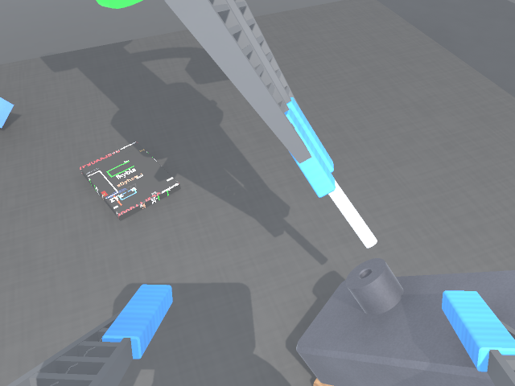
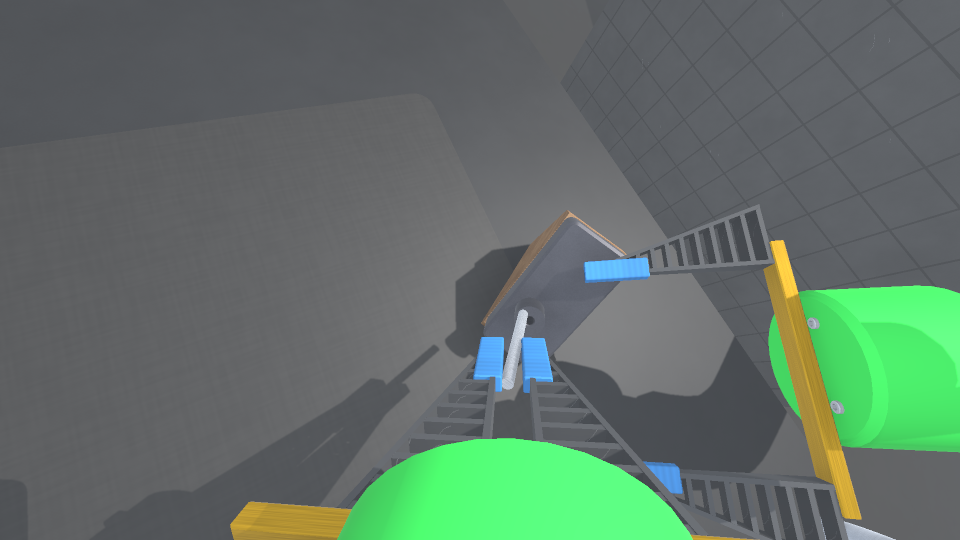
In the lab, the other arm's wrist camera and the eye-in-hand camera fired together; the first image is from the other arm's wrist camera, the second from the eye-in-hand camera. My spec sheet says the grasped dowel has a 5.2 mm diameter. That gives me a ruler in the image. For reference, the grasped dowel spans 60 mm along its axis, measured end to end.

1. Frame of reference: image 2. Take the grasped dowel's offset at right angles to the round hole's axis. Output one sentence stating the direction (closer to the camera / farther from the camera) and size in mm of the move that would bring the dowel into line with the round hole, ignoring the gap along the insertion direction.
Move it 8 mm farther from the camera.
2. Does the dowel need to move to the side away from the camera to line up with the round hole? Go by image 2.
Yes
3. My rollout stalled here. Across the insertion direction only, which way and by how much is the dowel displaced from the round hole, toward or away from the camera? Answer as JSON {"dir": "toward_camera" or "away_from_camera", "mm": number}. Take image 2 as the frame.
{"dir": "toward_camera", "mm": 8}
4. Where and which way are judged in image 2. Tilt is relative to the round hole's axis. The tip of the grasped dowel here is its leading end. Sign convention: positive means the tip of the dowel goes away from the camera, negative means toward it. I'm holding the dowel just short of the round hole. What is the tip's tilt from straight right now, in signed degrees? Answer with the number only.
-2.5
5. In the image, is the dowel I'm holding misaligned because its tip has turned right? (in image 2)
Yes
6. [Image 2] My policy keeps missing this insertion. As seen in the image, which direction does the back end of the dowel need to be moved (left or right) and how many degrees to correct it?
Right, 3.9 degrees
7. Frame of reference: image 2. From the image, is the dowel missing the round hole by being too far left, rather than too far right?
Yes
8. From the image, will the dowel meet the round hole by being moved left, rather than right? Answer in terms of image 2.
No
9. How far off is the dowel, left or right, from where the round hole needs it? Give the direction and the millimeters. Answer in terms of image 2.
4 mm left
